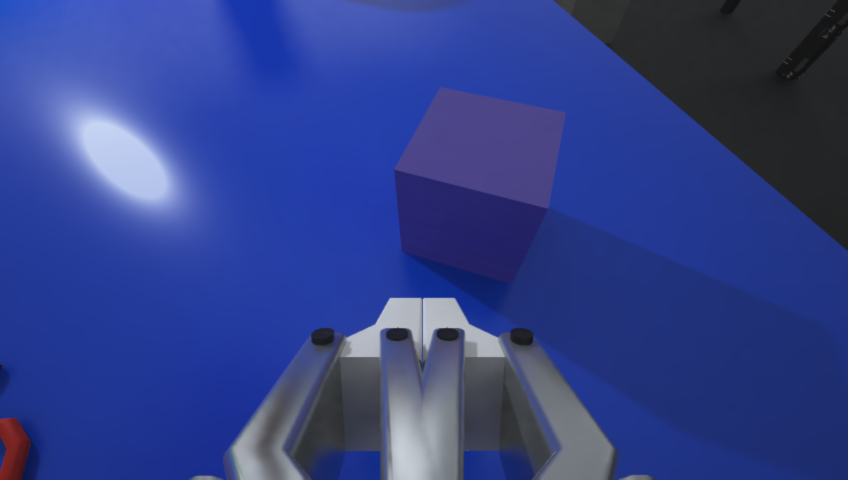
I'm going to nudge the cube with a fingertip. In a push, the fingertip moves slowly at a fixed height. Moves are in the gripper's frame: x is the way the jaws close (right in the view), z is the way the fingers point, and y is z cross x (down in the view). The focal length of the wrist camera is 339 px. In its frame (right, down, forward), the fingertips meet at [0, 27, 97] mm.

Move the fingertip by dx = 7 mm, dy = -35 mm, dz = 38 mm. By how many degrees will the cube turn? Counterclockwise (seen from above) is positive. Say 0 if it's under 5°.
-9

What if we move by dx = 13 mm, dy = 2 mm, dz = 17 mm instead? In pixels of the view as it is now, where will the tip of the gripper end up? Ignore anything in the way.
[460, 314]

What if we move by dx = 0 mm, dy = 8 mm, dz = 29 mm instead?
[422, 314]

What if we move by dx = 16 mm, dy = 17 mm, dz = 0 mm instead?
[476, 384]

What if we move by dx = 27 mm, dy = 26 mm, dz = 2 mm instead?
[508, 407]

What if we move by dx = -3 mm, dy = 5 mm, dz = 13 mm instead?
[412, 328]

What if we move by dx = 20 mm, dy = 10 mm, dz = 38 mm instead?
[472, 309]

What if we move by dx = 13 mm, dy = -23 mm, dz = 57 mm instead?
[451, 222]
